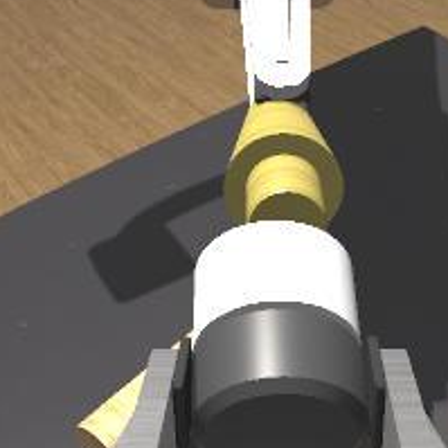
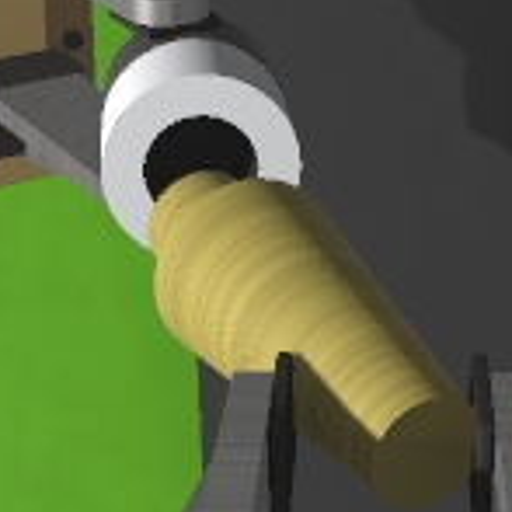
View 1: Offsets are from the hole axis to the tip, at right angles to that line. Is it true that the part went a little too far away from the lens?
No
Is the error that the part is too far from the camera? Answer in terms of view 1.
No
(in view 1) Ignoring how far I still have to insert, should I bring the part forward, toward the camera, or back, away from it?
I should bring it back.
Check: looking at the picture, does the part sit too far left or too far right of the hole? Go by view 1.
Too far right
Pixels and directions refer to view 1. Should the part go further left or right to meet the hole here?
left
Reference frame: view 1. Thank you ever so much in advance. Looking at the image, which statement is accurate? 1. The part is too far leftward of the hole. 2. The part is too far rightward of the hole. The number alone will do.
2
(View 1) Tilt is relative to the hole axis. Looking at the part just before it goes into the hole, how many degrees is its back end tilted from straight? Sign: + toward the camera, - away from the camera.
-18°
